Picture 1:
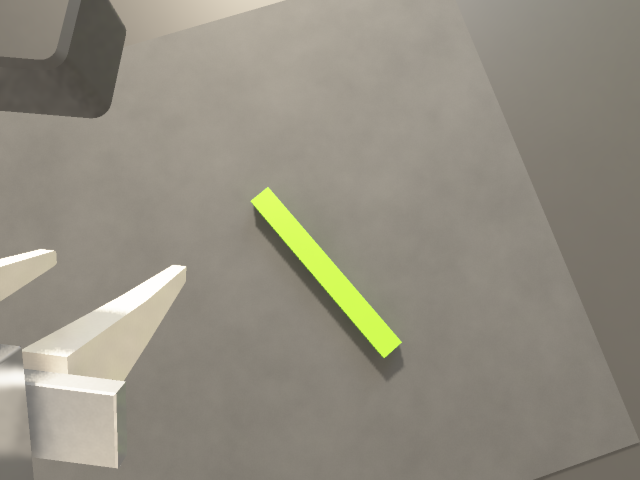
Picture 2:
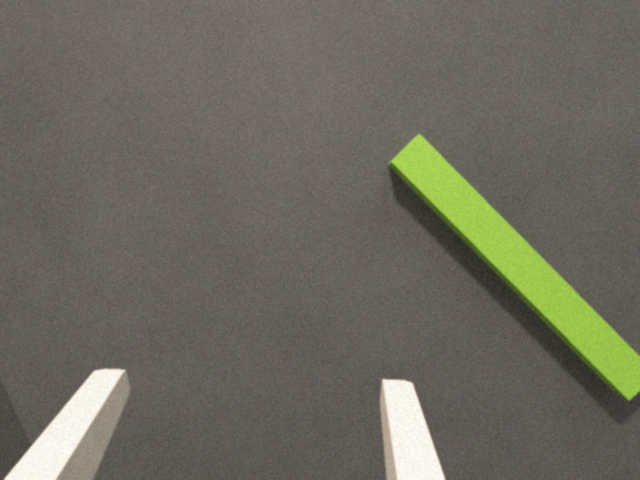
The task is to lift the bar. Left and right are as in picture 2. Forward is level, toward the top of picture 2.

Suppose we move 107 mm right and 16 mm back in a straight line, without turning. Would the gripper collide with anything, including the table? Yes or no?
No
